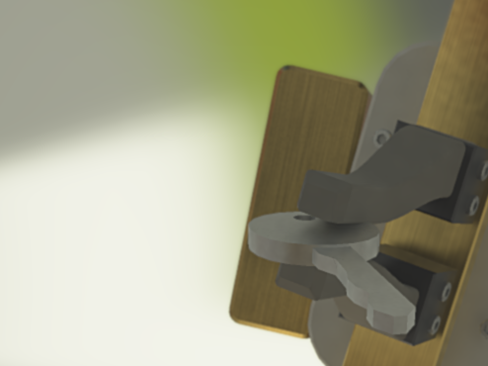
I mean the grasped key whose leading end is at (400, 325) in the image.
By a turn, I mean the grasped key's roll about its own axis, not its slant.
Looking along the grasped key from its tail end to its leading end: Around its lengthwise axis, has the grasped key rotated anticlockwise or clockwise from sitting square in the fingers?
clockwise

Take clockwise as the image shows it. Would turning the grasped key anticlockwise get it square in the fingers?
no
